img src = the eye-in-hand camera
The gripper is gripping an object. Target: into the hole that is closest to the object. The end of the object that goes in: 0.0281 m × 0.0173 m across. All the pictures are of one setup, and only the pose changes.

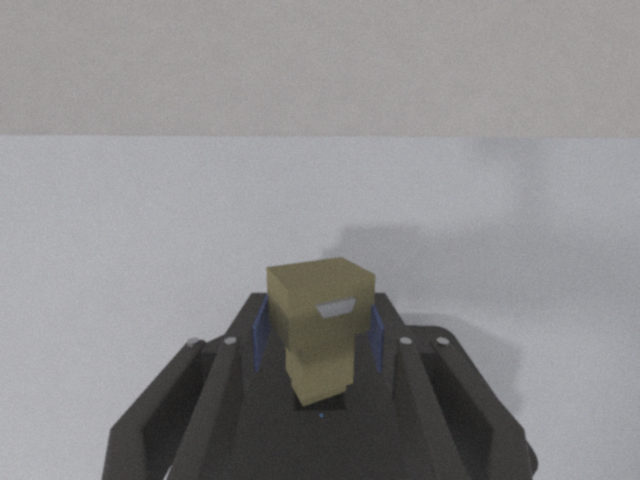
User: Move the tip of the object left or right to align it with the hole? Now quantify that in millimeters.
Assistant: right, 1.1 mm
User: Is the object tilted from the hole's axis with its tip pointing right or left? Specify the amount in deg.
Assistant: right, 6°
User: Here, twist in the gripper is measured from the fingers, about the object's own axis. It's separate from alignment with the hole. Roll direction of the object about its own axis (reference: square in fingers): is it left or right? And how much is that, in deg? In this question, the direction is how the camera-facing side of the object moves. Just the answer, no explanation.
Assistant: right, 25°
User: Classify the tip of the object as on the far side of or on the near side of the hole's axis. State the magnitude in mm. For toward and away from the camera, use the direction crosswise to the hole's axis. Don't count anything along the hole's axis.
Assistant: far side, 2.2 mm
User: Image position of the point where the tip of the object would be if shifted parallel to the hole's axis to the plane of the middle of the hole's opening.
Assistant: (318, 391)

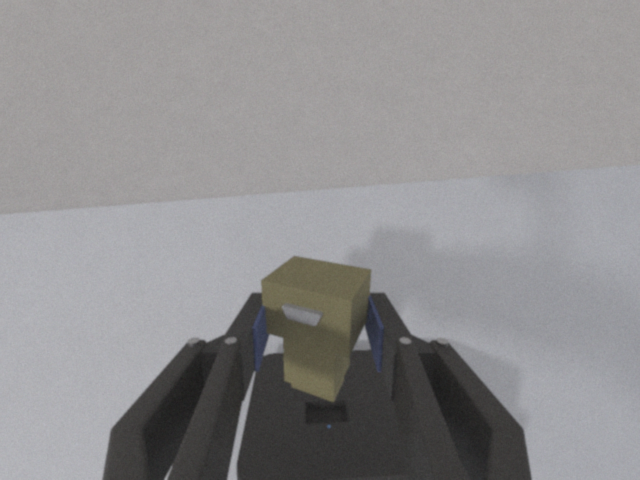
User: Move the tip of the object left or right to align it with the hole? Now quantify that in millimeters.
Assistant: right, 6.2 mm
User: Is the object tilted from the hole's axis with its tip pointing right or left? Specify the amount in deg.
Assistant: 0°
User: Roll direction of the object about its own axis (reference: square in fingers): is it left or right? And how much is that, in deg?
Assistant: left, 24°
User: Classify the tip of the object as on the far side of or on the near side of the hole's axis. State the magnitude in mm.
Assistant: near side, 10.6 mm
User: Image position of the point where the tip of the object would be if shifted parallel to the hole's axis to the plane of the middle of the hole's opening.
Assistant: (317, 423)

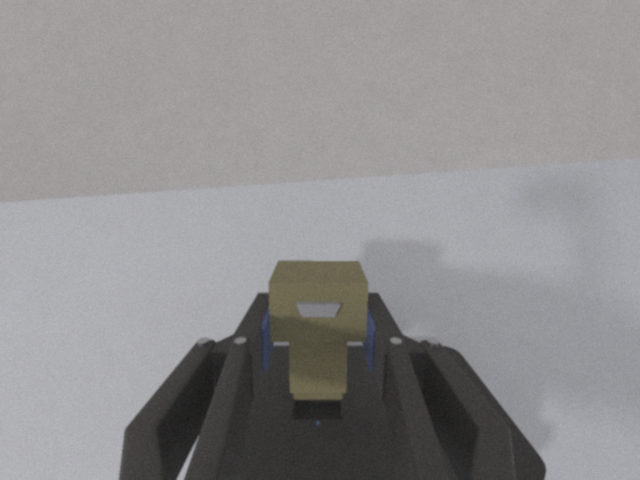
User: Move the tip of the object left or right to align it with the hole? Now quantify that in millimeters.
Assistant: 0.0 mm
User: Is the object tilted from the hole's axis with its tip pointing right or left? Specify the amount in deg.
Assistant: 0°
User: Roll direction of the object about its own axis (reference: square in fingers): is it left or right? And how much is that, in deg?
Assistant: 0°
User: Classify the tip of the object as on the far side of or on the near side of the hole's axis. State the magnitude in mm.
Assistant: 0.0 mm
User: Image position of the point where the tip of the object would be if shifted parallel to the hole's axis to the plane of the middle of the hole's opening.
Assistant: (318, 405)

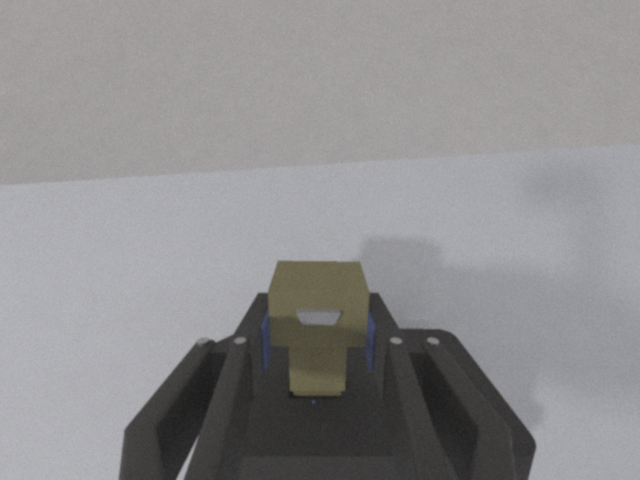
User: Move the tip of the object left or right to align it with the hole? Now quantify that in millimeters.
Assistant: left, 2.1 mm
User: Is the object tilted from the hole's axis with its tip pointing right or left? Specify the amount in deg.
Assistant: 0°
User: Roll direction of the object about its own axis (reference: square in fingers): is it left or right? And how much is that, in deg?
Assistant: 0°
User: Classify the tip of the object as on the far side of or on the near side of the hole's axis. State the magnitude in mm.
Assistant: far side, 0.1 mm
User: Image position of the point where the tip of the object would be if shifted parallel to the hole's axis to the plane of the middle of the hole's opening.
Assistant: (317, 385)
